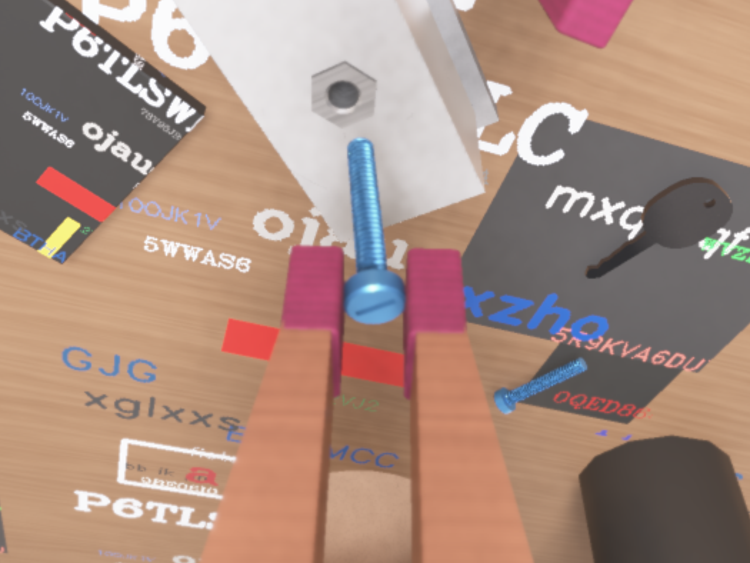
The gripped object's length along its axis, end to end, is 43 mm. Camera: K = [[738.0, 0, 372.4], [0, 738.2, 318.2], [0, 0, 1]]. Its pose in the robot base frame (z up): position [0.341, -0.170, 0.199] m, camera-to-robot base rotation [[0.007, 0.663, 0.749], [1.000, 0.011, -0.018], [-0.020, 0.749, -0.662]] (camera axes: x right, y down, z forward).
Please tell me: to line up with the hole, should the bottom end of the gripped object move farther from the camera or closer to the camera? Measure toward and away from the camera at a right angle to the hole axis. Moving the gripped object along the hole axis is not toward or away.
Farther
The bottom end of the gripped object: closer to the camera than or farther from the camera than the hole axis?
Closer
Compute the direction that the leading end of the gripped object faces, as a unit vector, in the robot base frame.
[-0.10, -0.09, -0.99]
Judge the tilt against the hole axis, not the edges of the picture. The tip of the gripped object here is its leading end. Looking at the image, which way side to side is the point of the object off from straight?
Left
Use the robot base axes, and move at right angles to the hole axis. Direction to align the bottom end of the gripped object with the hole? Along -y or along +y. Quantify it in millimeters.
-y, 4.6 mm
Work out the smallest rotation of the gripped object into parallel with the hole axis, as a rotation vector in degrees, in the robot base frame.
[5, -6, 0]
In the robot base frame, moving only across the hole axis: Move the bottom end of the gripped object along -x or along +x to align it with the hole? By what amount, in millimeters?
+x, 0.8 mm
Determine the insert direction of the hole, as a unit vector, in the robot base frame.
[0.00, 0.00, -1.00]
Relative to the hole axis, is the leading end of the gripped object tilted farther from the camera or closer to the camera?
Closer
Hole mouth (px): (343, 97)
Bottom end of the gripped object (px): (360, 147)
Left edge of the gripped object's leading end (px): (346, 147)
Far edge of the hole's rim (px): (342, 110)
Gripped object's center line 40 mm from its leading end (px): (374, 295)
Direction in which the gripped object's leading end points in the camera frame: [-0.07, -0.81, 0.58]
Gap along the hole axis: 20.7 mm
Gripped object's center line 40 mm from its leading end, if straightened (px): (353, 281)
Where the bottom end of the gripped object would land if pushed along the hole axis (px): (363, 94)
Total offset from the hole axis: 4.7 mm
